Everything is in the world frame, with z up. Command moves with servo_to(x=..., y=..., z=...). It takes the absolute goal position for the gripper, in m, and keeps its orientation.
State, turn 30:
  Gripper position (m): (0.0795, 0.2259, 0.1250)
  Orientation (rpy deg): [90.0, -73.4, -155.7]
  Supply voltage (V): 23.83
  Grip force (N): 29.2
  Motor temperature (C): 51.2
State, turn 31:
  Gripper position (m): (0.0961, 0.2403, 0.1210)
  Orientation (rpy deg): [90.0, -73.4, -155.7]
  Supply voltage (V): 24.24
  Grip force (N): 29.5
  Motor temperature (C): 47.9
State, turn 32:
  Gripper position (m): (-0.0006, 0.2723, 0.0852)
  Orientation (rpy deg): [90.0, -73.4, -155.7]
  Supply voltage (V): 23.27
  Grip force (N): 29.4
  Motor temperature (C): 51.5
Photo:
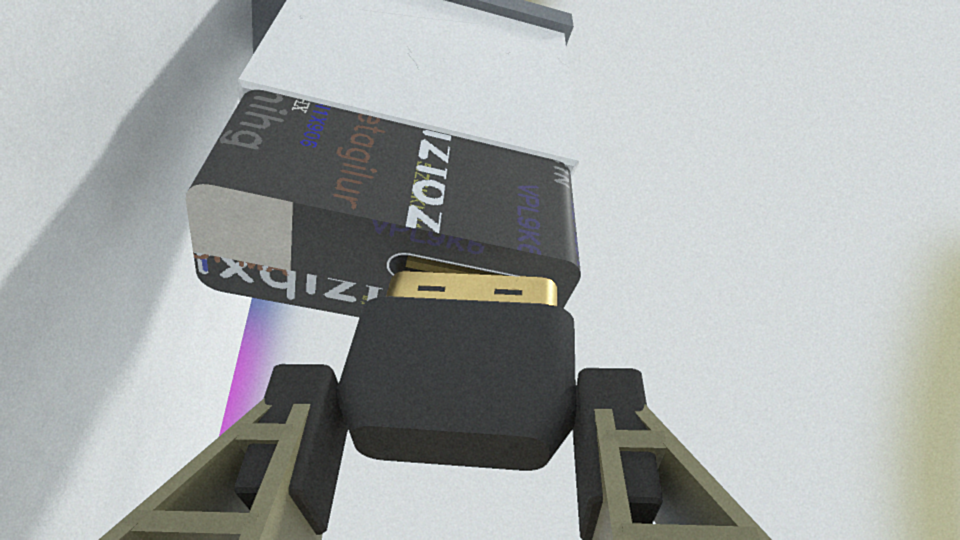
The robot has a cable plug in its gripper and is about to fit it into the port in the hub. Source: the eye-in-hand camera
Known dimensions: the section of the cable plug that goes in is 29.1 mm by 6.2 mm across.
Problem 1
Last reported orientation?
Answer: [90.0, -73.4, -155.7]
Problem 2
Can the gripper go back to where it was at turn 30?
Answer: servo_to(x=0.0795, y=0.2259, z=0.1250)
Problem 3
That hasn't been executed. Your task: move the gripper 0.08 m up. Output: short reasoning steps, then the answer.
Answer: Now at (-0.0006, 0.2723, 0.0852)
Move by (0.0000, 0.0000, 0.0800)
x: -0.0006 + 0.0000 = -0.0006
y: 0.2723 + 0.0000 = 0.2723
z: 0.0852 + 0.0800 = 0.1652
=> servo_to(x=-0.0006, y=0.2723, z=0.1652)
